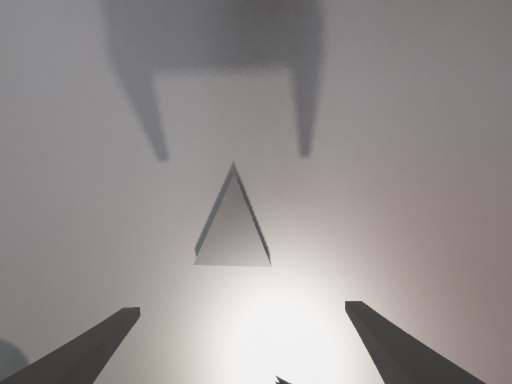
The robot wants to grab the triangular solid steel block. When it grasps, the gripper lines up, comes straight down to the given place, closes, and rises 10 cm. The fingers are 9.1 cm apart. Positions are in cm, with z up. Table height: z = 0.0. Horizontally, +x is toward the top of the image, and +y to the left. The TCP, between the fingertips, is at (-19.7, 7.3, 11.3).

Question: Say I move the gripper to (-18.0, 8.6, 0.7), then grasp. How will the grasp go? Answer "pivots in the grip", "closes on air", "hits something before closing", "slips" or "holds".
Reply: holds
